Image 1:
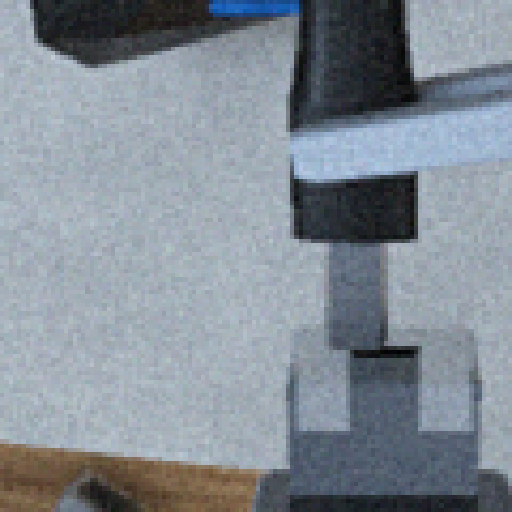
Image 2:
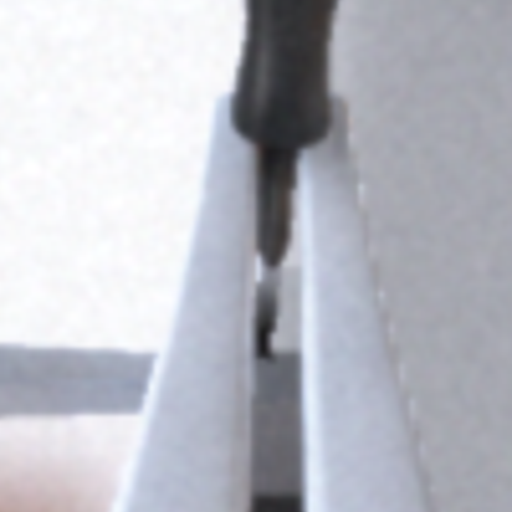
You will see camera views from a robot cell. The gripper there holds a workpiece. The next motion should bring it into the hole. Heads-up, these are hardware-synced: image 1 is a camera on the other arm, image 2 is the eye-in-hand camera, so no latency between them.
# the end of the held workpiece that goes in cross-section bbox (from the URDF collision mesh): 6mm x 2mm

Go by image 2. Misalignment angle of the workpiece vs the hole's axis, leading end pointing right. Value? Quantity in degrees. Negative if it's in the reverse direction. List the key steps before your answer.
Leading end at (265,309)
30 mm back along its center line: (286,48)
If it were straight, that would be at (277,48)
The difference has a component of 8.1 px right
At about 12.23 px/mm, that's 8.1 / 12.23 = 0.7 mm
Its rear end leans asin(0.7 / 30) = 1° that way, so its leading end points left
Final answer: -1
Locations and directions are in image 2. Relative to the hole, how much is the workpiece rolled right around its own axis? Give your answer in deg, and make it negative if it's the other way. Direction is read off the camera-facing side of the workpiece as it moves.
-3
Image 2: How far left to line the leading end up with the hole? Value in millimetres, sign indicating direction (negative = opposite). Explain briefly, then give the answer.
Leading end at (265,309), hole at (255,332)
Gap along the axis ≈ 0.2 mm
Pushed straight in, it lands at (265,311)
Its miss has a component of 8.7 px right
Scale that way ≈ 10.97 px/mm
Offset = 8.7 / 10.97 = 0.8 mm
Final answer: +0.8
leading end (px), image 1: (355,346)
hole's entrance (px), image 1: (384,352)
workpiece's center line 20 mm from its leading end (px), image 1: (353,138)
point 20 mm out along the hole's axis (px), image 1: (384,144)
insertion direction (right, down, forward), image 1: [0.00, 0.88, 0.47]
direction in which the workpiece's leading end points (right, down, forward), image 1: [0.00, 0.89, 0.45]
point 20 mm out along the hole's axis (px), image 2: (263,164)
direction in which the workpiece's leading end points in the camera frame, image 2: [-0.07, 0.80, 0.60]
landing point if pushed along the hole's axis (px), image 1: (355,348)
